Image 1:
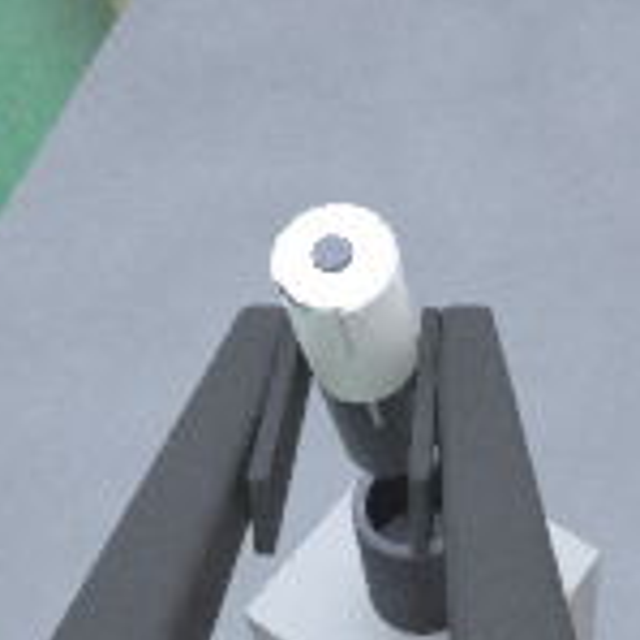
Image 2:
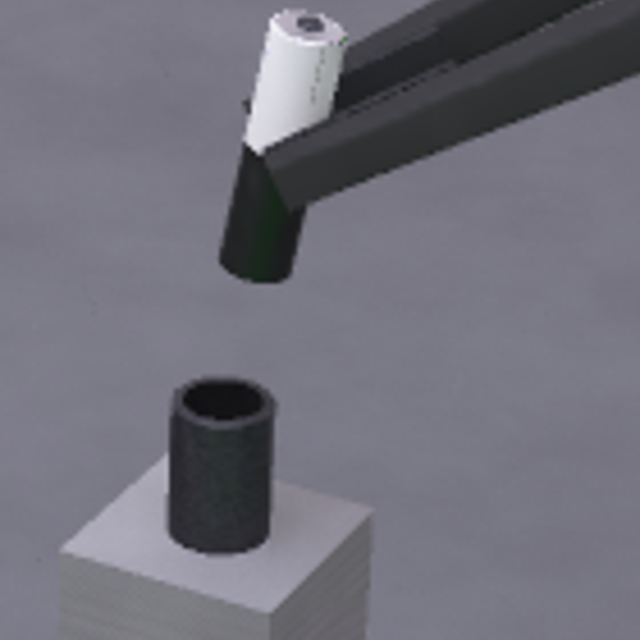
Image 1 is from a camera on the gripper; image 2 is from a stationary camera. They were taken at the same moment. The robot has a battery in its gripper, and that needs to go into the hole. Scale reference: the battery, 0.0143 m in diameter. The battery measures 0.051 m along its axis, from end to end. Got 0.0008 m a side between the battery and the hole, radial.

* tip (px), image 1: [390, 431]
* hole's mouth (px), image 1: [412, 502]
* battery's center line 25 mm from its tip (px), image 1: [365, 355]
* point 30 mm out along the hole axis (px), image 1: [398, 400]
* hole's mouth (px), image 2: [223, 400]
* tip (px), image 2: [254, 267]
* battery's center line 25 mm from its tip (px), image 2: [281, 149]
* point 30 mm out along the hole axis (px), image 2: [228, 261]
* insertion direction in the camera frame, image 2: [-0.02, 0.86, 0.51]
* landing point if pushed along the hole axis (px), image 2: [248, 401]
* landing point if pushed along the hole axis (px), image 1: [405, 528]
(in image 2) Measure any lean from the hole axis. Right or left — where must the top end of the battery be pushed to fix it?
It must be pushed to the left.
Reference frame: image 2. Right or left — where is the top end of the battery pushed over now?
It is pushed over to the right.
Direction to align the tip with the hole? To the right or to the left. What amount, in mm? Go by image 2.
4.9 mm left
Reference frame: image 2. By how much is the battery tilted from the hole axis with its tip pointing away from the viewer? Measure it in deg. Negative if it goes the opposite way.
1
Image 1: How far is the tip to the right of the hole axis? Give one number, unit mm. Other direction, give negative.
-1.8
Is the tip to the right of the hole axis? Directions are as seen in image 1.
no
